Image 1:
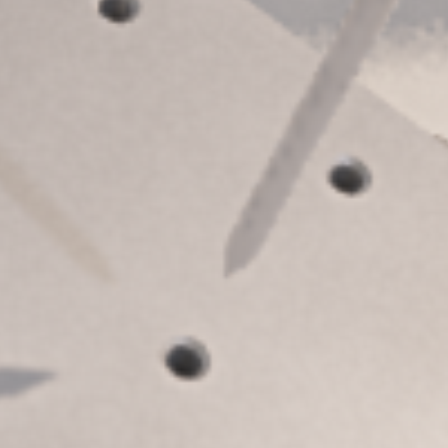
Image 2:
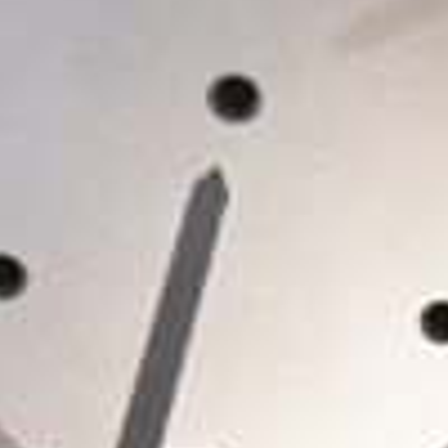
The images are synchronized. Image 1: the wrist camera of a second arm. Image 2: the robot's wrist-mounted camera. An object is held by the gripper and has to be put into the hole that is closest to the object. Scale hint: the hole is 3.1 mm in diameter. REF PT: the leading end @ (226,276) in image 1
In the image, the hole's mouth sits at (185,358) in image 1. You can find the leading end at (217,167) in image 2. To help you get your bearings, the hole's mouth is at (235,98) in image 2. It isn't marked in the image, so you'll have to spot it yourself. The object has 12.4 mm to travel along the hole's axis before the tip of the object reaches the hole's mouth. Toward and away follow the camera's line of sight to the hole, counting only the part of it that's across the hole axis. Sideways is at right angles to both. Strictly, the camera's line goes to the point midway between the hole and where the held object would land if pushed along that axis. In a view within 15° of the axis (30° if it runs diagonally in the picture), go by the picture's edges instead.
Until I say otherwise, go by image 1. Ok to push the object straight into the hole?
Yes. It's lined up and straight, so slide it straight in.
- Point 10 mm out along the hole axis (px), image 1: (218,294)
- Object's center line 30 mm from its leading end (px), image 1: (352,43)
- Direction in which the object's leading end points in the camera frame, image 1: [-0.25, 0.50, 0.83]
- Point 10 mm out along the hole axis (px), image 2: (218,153)
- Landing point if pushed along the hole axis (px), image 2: (237,98)
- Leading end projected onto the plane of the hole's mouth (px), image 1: (185,356)
